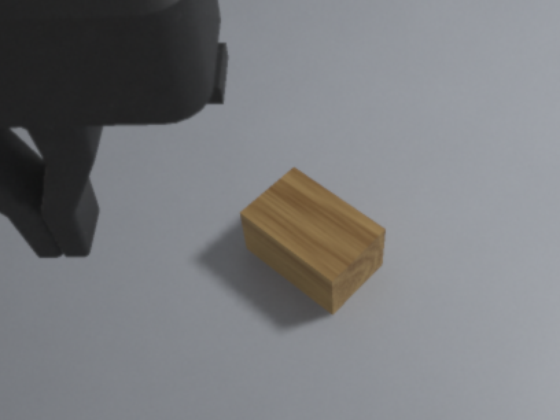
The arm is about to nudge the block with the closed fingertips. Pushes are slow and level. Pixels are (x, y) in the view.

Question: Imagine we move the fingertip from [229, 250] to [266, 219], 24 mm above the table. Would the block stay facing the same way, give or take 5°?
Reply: No.
